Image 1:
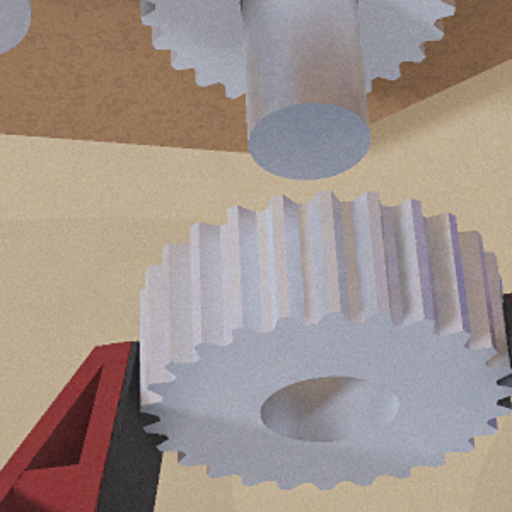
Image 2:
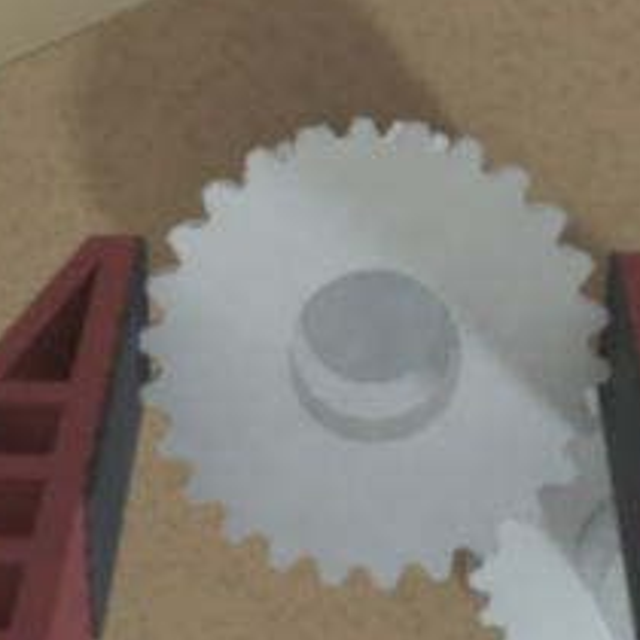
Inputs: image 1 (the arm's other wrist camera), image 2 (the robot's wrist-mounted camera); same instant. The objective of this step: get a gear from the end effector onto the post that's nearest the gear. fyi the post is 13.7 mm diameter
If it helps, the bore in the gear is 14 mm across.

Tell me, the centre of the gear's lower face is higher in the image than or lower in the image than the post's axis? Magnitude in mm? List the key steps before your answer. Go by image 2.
Leading end at (372, 338), post at (371, 314)
Gap along the axis ≈ 20.4 mm
Pushed straight on, it lands at (370, 314)
Its miss has a component of 0.1 px down in the image
Scale that way ≈ 10.26 px/mm
Offset = 0.1 / 10.26 = 0.0 mm
Answer: 0.0 mm
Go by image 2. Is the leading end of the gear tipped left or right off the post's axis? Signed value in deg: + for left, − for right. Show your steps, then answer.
Leading end at (372, 338)
10 mm back along its center line: (374, 351)
If it were straight, that would be at (374, 353)
The difference has a component of 0.1 px right
At about 12.31 px/mm, that's 0.1 / 12.31 = 0.0 mm
Its rear end leans asin(0.0 / 10) = 0° that way
Answer: 0
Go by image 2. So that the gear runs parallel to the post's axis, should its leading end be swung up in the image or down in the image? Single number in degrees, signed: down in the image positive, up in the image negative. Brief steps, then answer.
Leading end at (372, 338)
10 mm back along its center line: (374, 351)
If it were straight, that would be at (374, 353)
The difference has a component of 1.2 px up in the image
At about 12.22 px/mm, that's 1.2 / 12.22 = 0.1 mm
Its rear end leans asin(0.1 / 10) = 1° that way, so its leading end points down in the image
Answer: -1
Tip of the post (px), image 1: (309, 142)
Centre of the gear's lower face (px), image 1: (321, 296)
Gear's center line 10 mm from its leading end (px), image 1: (327, 380)
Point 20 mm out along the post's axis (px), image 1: (320, 293)
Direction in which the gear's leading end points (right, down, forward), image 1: [-0.07, -0.87, 0.49]
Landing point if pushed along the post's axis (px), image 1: (309, 142)
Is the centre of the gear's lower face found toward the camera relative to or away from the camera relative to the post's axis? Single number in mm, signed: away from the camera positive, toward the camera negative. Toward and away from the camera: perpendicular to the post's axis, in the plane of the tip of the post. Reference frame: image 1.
0.0
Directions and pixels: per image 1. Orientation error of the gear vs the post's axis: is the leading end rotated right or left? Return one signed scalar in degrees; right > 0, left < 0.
0
